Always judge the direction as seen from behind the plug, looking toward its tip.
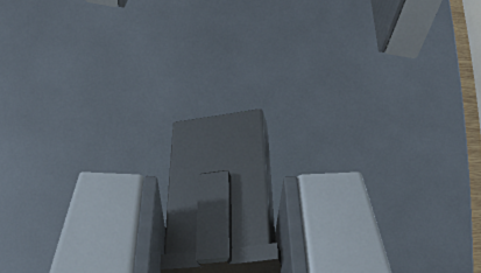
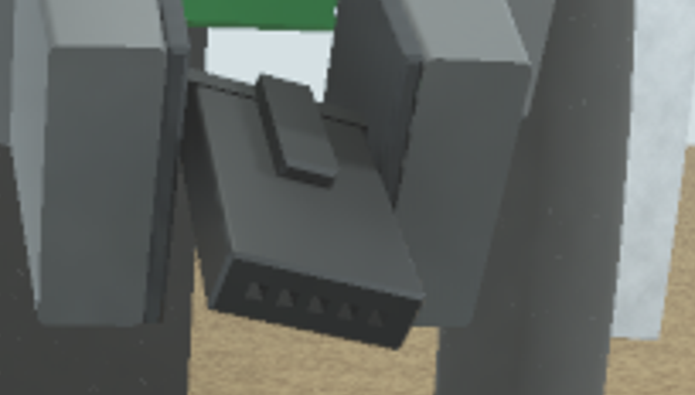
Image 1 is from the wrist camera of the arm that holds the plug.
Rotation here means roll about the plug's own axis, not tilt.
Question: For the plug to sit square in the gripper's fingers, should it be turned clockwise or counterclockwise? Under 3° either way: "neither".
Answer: Clockwise
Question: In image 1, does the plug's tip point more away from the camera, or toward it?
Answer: Away
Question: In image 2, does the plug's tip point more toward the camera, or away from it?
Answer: Toward
